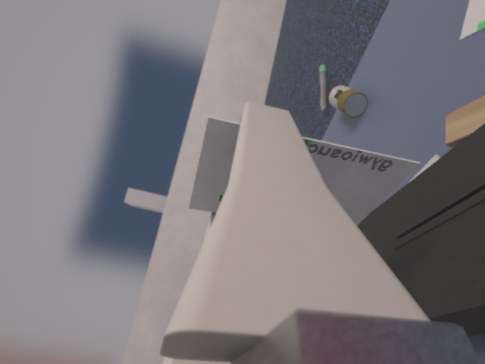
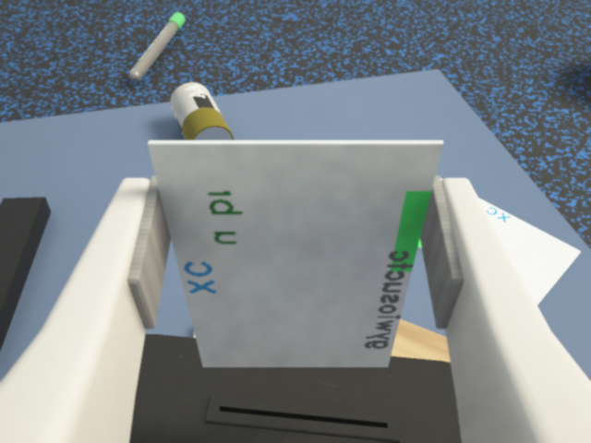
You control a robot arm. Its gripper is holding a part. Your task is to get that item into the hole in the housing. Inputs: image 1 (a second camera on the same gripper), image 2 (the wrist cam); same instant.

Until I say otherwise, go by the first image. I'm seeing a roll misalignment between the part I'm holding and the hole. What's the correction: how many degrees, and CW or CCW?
6° CW
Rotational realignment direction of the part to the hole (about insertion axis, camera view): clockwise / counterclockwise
clockwise
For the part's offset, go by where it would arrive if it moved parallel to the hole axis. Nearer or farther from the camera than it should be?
farther
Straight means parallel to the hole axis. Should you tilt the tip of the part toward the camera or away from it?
toward
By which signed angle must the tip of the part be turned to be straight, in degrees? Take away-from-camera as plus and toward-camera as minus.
-3°
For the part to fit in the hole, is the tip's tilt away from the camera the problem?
Yes
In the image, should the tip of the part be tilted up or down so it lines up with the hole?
down
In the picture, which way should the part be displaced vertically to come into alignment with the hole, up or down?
Up
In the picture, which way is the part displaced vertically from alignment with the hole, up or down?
Down
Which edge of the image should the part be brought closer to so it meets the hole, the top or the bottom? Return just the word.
top
